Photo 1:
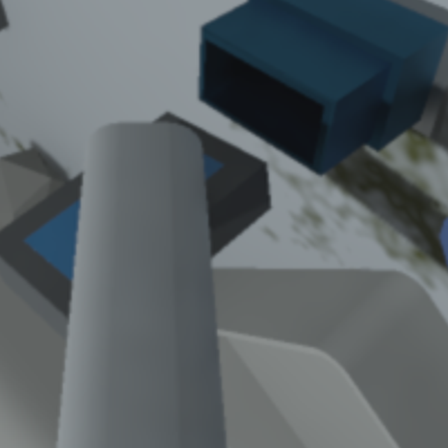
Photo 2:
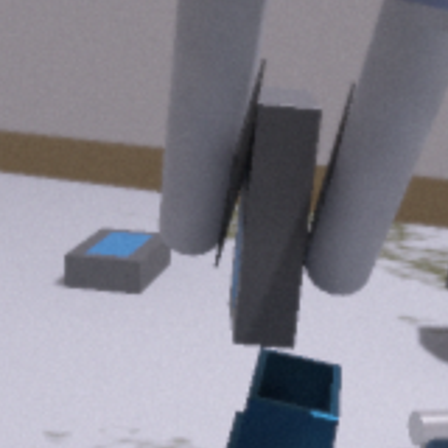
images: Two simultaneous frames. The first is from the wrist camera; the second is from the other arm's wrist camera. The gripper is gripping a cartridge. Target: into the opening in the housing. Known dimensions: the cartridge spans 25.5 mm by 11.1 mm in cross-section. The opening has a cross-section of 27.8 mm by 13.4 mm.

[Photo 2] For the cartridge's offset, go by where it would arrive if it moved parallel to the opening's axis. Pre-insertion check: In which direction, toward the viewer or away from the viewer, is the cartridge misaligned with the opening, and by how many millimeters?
Away from the viewer, 1.0 mm
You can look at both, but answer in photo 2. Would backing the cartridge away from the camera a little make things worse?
Yes
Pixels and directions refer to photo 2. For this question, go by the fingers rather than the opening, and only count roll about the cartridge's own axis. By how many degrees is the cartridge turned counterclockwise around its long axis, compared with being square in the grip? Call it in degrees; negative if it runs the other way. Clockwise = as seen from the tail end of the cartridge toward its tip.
8
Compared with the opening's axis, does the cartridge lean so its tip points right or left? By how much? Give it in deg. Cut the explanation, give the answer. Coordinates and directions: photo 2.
6° right
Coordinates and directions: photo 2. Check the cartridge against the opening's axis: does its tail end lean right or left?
Left
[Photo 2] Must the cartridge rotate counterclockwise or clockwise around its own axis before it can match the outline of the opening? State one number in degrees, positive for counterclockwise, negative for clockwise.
-8
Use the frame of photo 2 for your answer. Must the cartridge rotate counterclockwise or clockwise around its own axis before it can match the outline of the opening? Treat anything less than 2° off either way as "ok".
Clockwise
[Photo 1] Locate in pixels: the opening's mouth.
[258, 101]
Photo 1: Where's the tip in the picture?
[218, 157]
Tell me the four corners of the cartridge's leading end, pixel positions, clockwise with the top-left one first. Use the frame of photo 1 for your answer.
[168, 110], [268, 162], [272, 207], [177, 153]
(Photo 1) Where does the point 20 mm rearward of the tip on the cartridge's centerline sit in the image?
[139, 218]
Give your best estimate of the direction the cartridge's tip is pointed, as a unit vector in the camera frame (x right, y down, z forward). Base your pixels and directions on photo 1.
[0.74, -0.57, 0.35]
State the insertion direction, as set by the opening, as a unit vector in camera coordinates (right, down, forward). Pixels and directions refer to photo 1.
[0.75, -0.50, 0.42]
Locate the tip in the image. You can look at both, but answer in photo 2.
[259, 326]
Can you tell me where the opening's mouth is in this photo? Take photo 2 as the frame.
[297, 380]
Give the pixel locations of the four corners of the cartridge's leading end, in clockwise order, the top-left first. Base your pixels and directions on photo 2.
[228, 304], [283, 309], [294, 349], [233, 344]
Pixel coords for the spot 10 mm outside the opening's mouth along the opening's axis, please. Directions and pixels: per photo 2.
[308, 330]
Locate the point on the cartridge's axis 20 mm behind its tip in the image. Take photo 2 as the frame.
[270, 223]
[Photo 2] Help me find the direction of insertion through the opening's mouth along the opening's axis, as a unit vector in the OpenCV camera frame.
[-0.18, 0.95, 0.25]
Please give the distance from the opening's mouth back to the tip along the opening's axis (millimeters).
8.5
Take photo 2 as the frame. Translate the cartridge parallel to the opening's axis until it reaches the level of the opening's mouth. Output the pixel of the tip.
[250, 367]
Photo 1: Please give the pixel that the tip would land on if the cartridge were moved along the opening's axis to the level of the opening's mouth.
[249, 137]
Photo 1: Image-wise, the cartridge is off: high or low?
Low
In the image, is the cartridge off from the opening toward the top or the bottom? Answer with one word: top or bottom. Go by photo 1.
bottom
